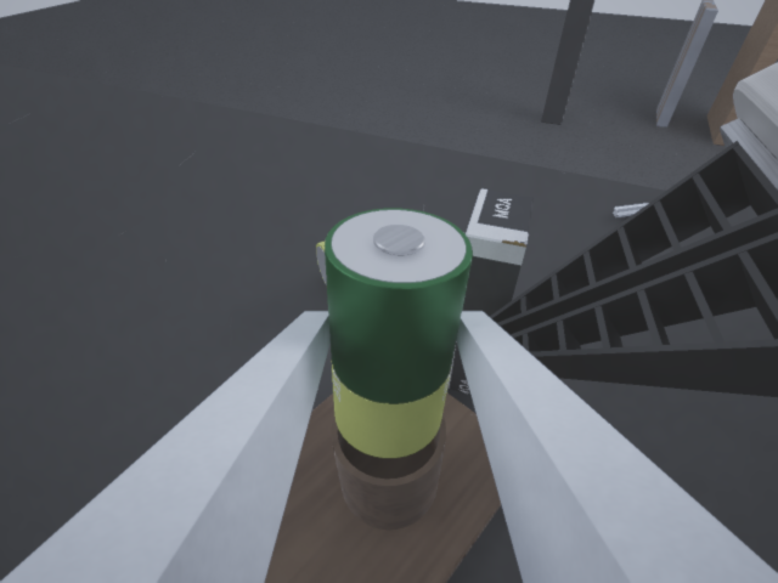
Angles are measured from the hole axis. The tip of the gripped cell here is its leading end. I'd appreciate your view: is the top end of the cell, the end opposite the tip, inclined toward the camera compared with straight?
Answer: No
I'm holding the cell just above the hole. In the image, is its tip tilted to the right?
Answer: No
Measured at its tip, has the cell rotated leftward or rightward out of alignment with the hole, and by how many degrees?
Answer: Leftward, 3°
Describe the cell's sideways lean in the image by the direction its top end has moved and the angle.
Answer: Right, 3°
